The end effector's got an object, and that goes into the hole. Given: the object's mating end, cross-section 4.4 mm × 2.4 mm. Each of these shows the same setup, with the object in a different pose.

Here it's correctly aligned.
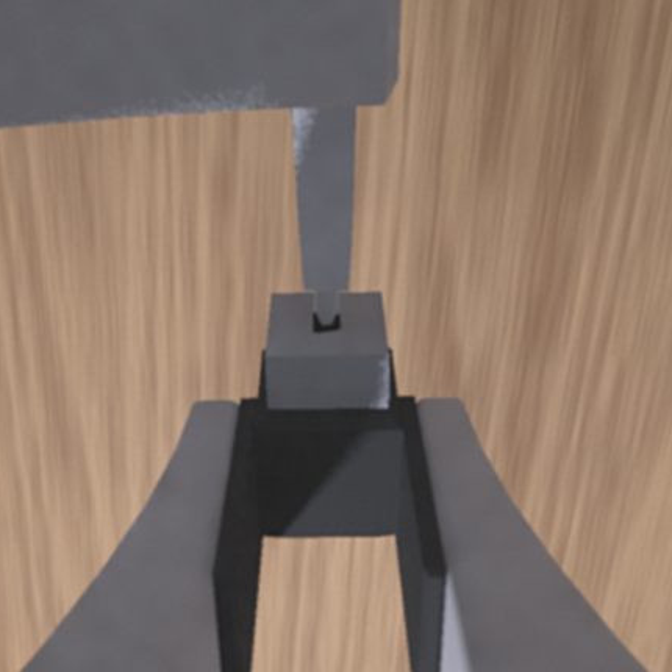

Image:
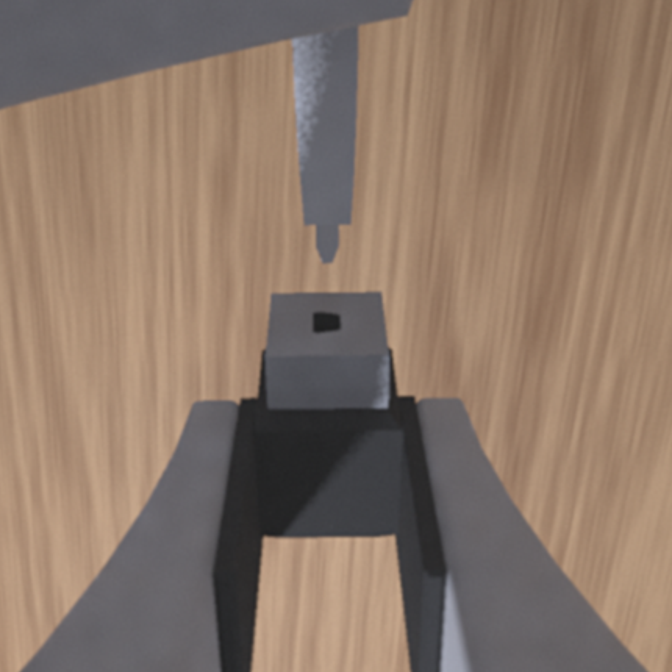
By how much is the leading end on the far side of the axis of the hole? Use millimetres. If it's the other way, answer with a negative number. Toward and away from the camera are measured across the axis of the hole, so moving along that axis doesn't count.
0.0
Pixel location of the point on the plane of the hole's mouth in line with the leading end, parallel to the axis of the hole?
(328, 322)

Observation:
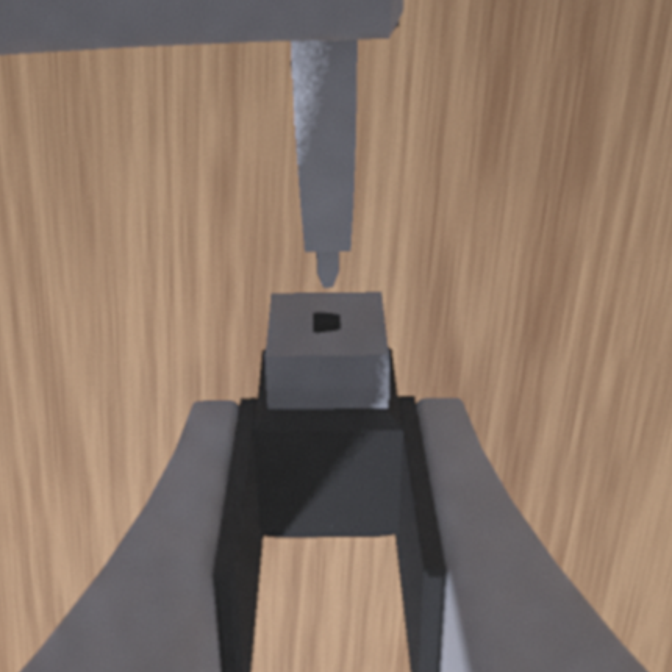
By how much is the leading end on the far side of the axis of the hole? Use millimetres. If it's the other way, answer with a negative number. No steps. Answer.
0.0
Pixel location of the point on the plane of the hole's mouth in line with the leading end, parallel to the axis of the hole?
(328, 322)

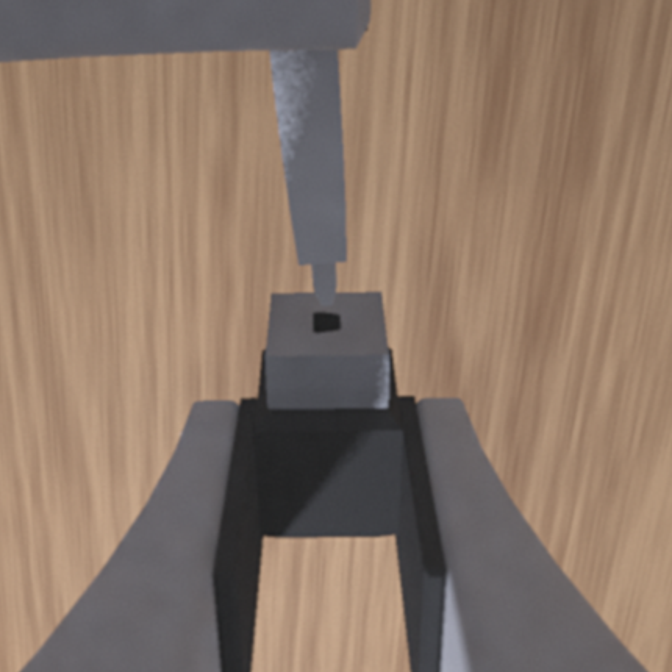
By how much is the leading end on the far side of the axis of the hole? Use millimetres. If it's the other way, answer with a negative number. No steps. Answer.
-5.5
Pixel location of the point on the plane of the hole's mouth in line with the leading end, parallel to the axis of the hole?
(327, 347)

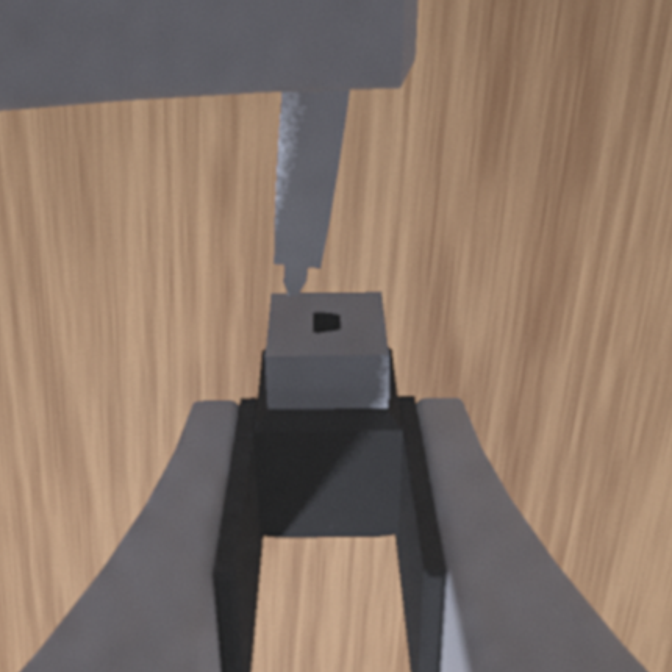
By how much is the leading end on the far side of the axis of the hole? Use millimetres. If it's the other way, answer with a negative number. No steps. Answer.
-1.8
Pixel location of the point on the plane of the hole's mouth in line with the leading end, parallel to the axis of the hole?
(294, 330)
